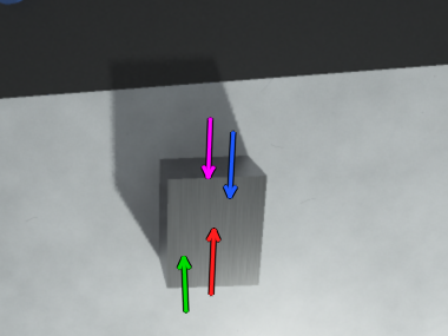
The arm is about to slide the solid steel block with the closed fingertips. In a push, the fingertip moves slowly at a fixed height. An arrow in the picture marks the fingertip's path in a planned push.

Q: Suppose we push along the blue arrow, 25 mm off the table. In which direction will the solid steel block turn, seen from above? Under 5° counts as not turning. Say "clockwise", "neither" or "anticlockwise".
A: clockwise
